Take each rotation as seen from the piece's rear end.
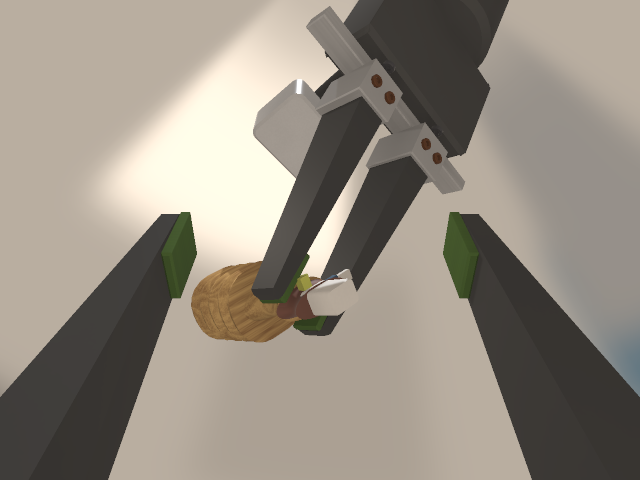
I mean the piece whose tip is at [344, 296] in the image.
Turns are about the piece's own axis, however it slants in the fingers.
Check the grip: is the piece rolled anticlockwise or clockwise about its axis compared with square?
anticlockwise
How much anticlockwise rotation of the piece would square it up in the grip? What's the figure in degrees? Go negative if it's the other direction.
-31
